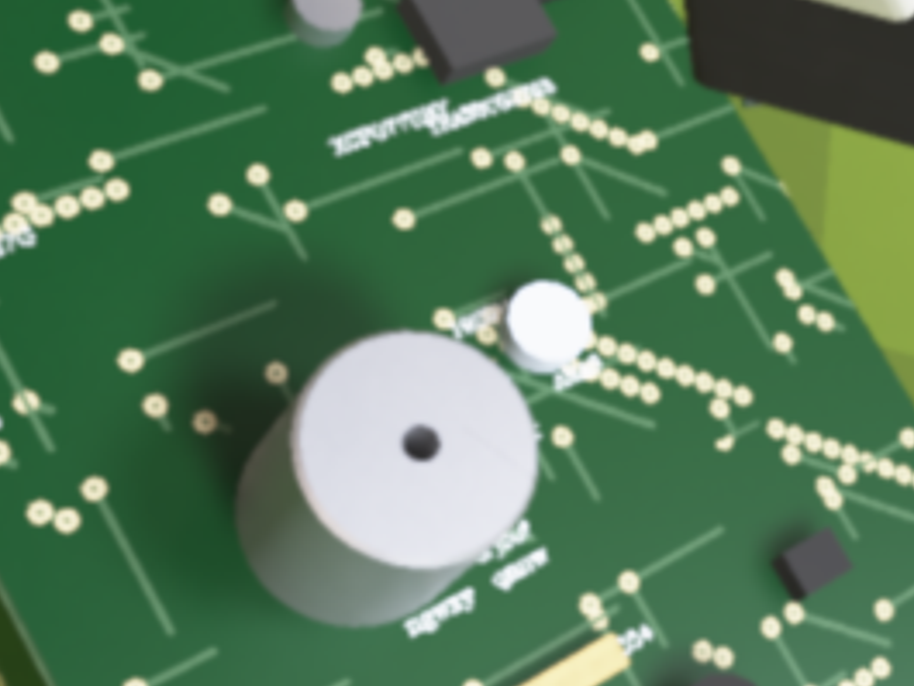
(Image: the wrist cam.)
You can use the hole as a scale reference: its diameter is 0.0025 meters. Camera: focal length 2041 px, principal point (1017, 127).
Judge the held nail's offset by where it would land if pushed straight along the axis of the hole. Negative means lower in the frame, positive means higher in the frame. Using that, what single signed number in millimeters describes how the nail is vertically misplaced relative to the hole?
+4.9 mm

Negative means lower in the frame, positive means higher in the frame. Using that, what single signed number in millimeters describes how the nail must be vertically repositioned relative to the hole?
-4.9 mm

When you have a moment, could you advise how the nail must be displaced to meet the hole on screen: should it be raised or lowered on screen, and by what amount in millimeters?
Lowered, 4.9 mm

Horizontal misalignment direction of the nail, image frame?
right
